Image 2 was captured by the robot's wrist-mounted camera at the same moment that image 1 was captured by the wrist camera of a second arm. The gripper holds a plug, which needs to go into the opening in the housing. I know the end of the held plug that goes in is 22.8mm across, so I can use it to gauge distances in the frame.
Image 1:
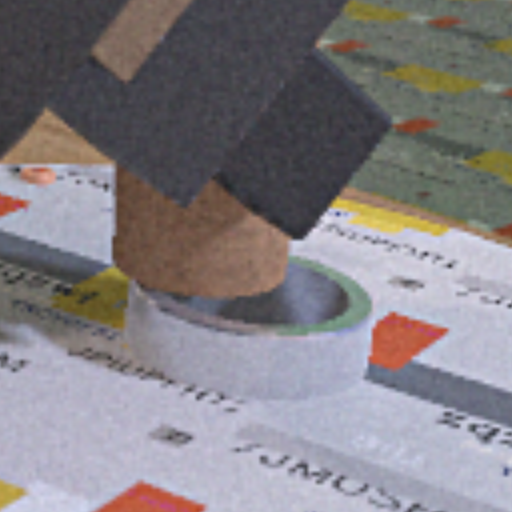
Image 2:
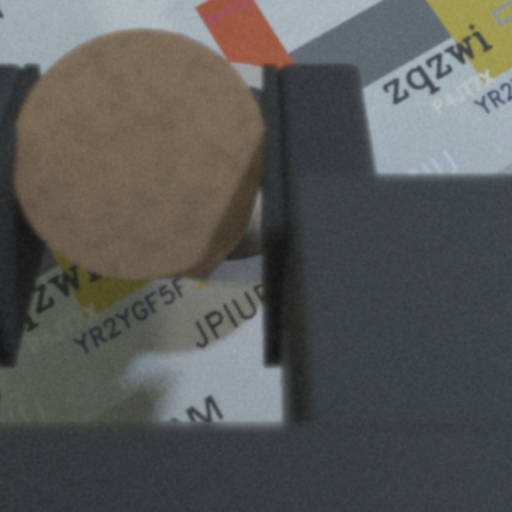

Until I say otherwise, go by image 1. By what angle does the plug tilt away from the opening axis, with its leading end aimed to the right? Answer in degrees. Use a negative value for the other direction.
2
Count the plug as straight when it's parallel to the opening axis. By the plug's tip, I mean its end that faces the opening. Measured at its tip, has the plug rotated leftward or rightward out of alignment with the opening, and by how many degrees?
Rightward, 2°
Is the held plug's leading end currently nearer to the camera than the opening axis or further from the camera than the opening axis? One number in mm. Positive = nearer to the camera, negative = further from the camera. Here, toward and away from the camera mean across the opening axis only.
-4.2
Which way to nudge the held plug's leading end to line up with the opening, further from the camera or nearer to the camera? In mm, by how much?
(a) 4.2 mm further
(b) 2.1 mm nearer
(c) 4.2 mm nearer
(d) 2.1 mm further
c
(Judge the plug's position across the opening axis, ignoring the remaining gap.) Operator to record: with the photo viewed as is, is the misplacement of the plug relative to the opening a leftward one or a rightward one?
Leftward
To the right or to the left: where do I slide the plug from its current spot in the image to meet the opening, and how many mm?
To the right, 6.8 mm
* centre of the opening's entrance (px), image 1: [252, 287]
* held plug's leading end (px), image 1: [198, 264]
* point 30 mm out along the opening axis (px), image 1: [282, 50]
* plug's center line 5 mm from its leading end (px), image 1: [201, 227]
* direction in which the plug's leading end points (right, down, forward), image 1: [-0.04, 0.95, 0.30]
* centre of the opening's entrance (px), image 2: [228, 169]
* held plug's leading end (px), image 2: [171, 194]
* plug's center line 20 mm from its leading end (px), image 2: [153, 169]
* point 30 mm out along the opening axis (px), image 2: [220, 112]
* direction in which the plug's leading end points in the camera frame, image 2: [0.01, 0.25, 0.97]
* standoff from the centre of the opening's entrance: 0.5 mm
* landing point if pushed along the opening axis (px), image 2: [171, 194]
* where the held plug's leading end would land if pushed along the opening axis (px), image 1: [198, 268]
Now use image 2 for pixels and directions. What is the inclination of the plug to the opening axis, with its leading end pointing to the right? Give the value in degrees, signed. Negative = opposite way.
1
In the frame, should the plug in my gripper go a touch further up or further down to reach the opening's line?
up
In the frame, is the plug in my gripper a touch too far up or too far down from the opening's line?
down
